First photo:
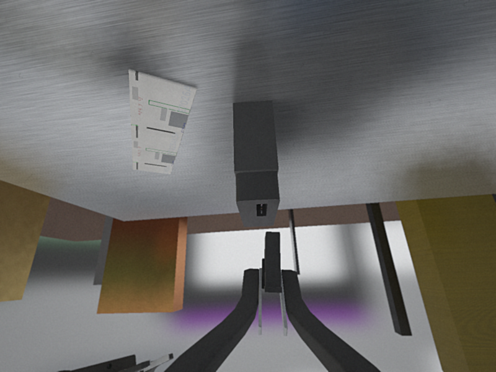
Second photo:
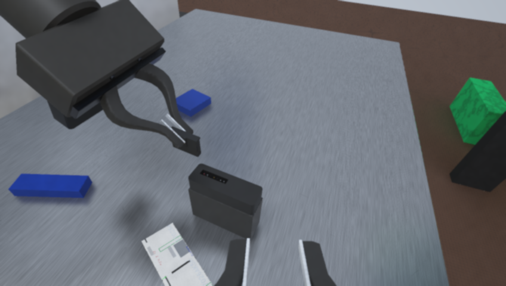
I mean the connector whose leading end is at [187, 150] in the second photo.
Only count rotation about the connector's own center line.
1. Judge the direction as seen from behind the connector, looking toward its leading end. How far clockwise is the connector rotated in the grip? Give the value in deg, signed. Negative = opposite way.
0
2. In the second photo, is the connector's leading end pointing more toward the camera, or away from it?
away
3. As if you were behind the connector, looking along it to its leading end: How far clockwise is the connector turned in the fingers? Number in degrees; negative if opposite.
0
